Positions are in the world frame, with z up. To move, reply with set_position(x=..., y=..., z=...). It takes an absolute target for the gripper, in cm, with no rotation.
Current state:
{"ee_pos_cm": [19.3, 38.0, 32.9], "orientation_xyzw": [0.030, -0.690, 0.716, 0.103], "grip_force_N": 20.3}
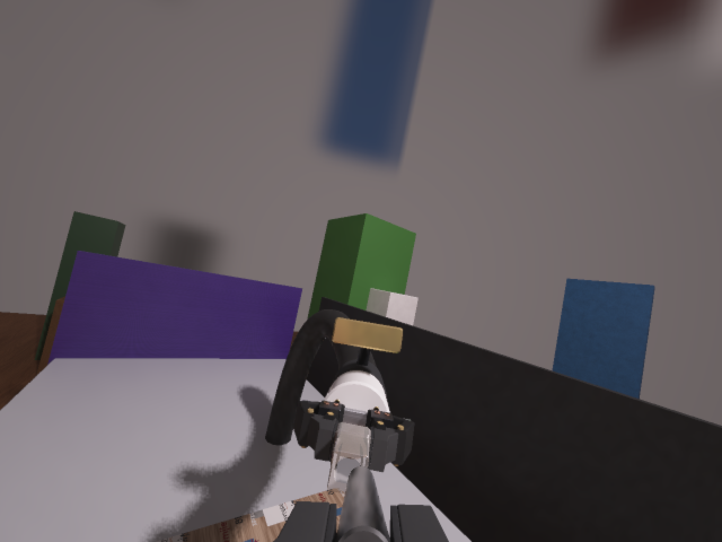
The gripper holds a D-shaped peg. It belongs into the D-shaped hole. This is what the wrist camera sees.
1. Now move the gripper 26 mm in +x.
set_position(x=21.9, y=38.0, z=32.9)
